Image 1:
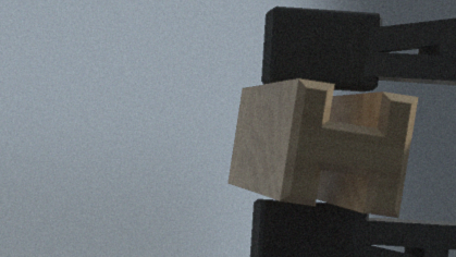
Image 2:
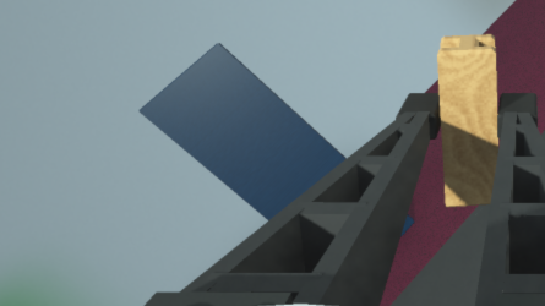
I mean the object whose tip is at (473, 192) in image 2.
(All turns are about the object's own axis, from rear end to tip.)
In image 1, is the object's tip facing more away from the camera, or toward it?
Toward

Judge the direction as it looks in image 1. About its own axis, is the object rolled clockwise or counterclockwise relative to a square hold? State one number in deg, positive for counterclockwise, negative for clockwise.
-5

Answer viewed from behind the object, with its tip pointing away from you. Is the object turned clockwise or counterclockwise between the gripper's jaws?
Counterclockwise
